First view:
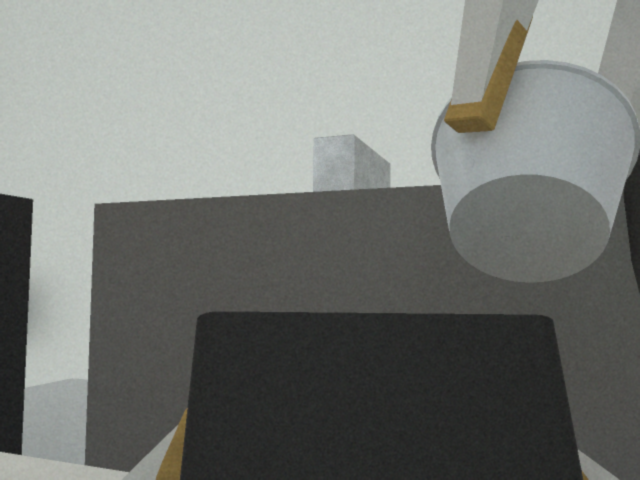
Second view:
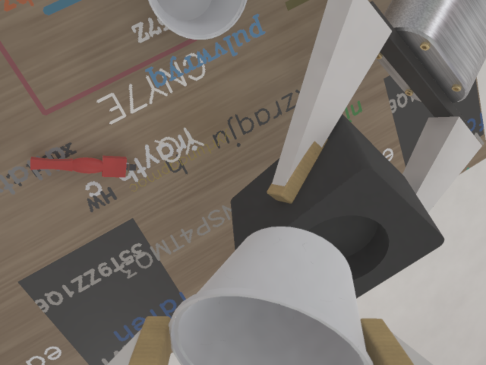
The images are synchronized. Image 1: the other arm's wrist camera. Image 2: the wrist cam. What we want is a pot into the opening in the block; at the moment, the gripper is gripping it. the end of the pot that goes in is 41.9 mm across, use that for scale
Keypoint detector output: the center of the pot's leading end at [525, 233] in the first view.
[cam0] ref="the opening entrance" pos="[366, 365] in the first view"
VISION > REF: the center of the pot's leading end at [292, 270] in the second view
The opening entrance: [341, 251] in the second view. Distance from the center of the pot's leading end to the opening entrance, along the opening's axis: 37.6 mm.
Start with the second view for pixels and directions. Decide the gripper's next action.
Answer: Tilt the pot's tail end 20.7 degrees right and 7.1 degrees farther from the camera, pivoting on its leading end. Move the pot 21.3 mm right and 40.3 mm farther from the camera. Then push it straight in.
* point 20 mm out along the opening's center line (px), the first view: [364, 290]
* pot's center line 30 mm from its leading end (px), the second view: [272, 341]
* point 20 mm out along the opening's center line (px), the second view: [352, 284]
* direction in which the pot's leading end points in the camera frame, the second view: [0.30, -0.57, 0.77]
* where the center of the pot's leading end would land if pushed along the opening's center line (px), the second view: [277, 204]
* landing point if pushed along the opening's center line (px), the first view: [549, 367]
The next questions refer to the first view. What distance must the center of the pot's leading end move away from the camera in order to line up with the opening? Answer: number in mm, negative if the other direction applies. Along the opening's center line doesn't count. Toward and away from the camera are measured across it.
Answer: -11.7
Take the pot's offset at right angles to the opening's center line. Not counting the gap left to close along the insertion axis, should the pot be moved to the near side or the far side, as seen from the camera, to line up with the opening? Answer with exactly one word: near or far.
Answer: near
